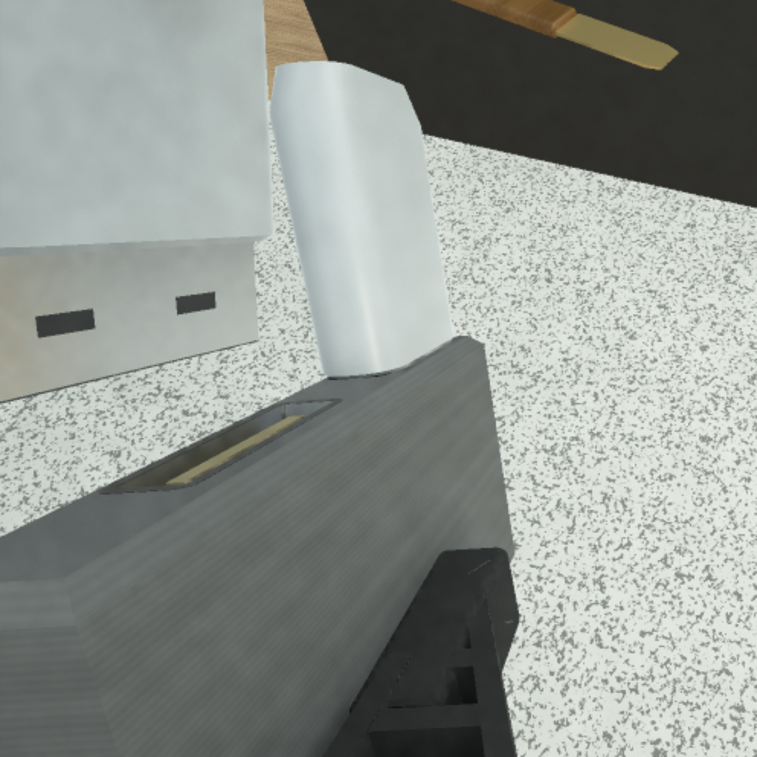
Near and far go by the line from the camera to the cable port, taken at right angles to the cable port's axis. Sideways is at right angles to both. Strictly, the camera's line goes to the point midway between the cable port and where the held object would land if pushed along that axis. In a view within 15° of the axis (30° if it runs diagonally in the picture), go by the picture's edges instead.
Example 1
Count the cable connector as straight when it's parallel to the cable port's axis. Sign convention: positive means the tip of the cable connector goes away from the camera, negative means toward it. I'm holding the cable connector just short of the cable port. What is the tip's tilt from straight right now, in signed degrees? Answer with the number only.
6
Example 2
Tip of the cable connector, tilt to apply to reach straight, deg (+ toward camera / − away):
6°
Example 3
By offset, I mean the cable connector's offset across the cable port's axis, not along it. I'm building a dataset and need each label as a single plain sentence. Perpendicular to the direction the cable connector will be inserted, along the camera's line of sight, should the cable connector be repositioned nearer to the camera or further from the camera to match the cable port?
It should be repositioned further from the camera.
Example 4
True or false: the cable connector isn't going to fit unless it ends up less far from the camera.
False
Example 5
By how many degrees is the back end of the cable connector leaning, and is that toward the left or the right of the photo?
8°, toward the right.
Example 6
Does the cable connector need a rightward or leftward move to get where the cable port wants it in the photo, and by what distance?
Rightward, 8.2 mm
